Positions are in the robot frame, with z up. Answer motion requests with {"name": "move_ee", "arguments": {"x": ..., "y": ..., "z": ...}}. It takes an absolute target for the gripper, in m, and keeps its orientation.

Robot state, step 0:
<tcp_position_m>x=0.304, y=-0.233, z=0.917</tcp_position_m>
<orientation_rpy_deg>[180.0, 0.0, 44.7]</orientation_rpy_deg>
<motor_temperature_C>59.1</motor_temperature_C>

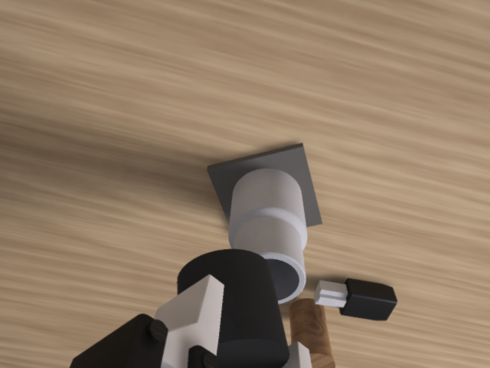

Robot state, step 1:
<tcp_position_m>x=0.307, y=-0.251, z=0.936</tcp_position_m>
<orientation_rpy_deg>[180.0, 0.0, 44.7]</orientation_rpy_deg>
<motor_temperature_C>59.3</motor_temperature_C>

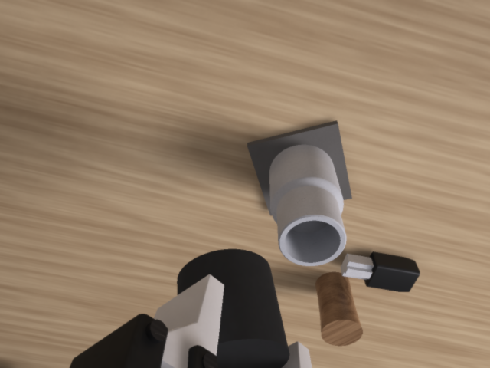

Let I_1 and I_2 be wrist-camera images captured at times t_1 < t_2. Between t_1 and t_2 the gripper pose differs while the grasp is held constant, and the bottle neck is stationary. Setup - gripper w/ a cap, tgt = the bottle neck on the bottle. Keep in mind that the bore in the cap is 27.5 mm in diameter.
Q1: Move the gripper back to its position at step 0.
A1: {"name": "move_ee", "arguments": {"x": 0.304, "y": -0.233, "z": 0.917}}
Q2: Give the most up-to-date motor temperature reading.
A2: 59.3 C
